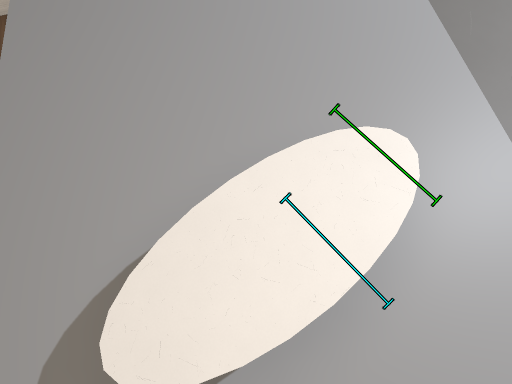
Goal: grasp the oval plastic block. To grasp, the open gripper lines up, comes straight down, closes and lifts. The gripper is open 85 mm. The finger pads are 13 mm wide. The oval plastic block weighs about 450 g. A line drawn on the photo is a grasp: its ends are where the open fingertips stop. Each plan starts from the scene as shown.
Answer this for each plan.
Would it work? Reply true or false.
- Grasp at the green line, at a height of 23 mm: false
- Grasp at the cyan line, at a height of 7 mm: false
